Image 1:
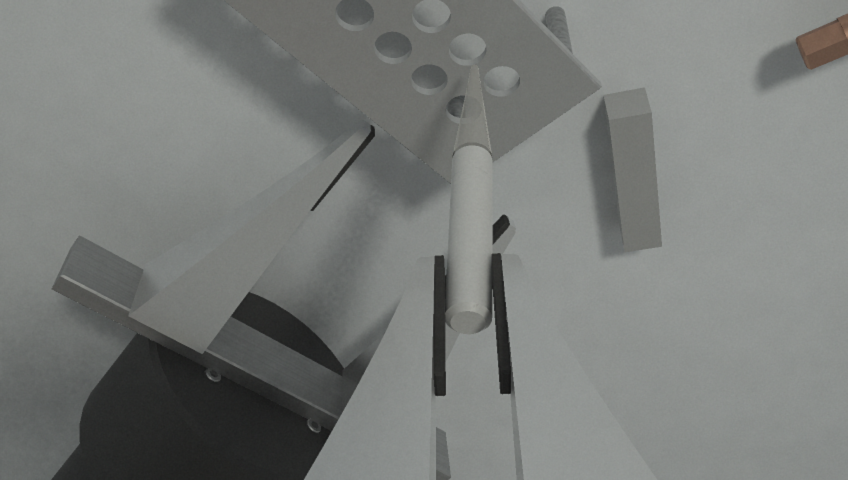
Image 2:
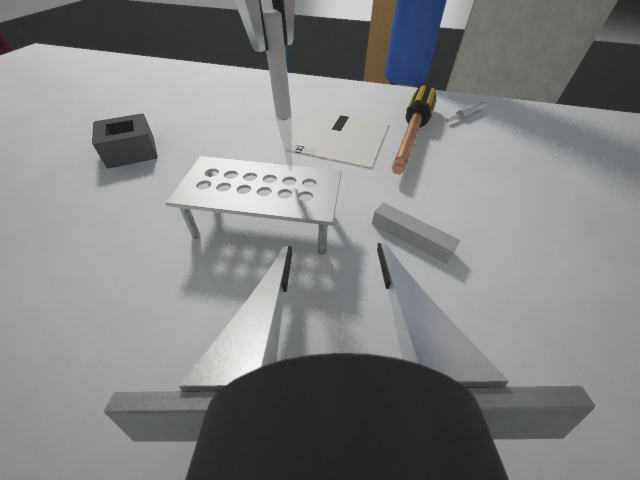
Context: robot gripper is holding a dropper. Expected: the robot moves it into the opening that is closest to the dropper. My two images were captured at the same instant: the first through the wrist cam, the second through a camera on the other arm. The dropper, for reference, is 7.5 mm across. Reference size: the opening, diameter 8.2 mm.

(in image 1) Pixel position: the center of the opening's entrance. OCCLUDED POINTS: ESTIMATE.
(467, 49)

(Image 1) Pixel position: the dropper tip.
(474, 67)

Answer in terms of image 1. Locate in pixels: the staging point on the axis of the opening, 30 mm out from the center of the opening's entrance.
(471, 136)

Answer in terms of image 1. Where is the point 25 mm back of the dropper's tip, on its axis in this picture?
(472, 140)

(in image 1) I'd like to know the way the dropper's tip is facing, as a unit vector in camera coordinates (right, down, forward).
[0.05, -0.69, 0.72]

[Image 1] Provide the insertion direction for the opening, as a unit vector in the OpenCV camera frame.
[0.01, -0.71, 0.71]

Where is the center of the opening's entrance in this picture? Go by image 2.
(289, 180)

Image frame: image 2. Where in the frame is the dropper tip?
(290, 169)

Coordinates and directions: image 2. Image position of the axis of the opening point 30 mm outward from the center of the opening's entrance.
(285, 131)

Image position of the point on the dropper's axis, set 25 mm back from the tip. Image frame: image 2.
(285, 127)

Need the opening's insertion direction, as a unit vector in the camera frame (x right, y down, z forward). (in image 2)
[-0.02, 0.66, 0.75]

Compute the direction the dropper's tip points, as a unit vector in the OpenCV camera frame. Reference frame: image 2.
[0.03, 0.65, 0.76]

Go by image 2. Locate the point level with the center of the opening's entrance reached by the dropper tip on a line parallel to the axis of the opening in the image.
(291, 179)

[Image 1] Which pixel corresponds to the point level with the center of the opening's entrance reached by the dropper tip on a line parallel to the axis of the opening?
(473, 49)

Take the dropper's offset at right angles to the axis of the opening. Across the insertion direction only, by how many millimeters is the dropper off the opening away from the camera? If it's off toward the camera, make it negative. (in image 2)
+0.8 mm

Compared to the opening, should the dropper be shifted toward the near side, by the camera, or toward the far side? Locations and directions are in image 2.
Toward the near side, 0.8 mm.

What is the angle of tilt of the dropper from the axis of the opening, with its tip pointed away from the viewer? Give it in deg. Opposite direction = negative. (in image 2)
+1

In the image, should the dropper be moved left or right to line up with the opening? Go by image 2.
Left

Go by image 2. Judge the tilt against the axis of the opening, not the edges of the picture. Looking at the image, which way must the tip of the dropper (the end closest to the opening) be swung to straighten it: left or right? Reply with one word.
left
